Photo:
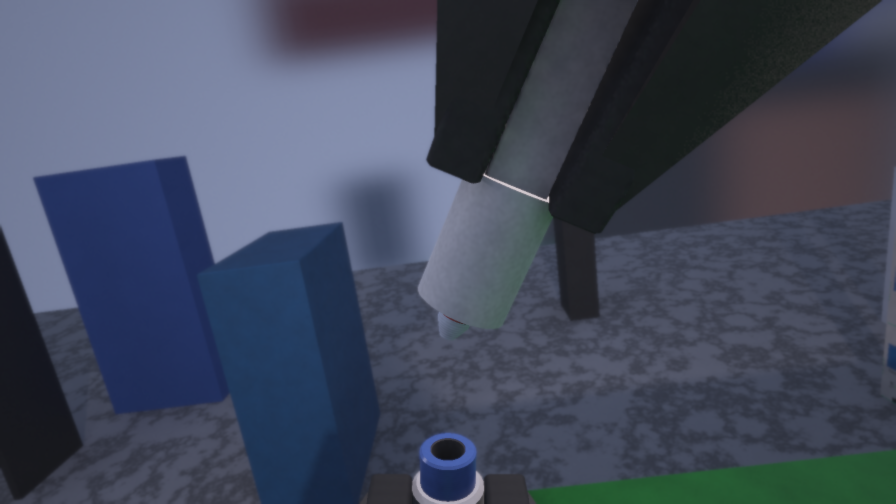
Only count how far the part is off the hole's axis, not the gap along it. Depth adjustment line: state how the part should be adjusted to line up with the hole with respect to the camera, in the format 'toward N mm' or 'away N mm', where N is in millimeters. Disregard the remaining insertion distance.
away 6 mm
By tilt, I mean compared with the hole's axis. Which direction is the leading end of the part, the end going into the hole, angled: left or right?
left
